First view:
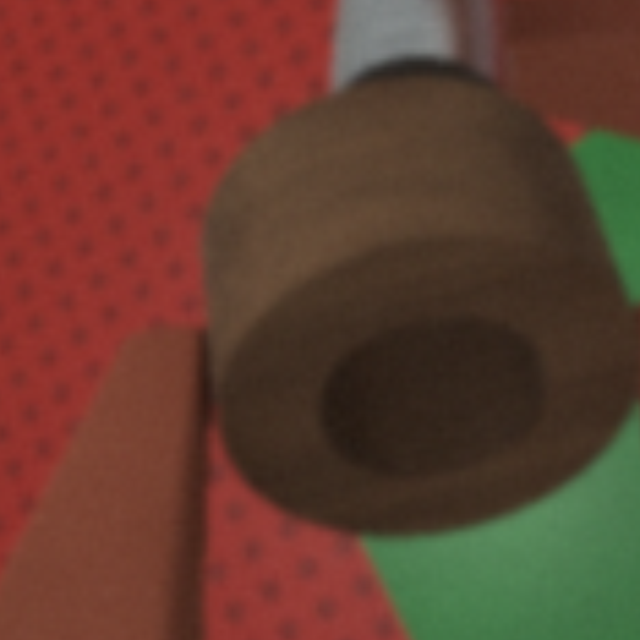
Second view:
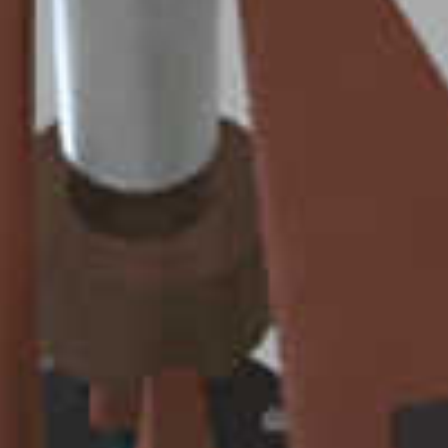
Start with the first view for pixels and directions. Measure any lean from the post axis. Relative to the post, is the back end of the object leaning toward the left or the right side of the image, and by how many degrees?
Toward the right side, 10 degrees
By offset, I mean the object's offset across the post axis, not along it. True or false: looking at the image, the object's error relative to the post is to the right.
False
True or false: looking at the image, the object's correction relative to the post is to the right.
True
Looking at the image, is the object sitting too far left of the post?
Yes
